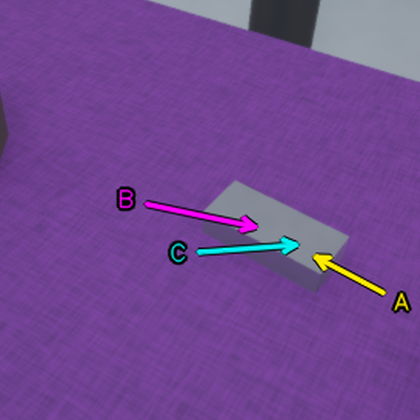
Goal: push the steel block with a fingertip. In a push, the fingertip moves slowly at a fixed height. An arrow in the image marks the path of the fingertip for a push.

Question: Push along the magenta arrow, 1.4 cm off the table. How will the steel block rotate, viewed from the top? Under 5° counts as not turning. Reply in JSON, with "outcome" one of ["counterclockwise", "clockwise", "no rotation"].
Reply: {"outcome": "no rotation"}

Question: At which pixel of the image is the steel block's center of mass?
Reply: (272, 234)

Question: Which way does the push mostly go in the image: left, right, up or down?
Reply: right
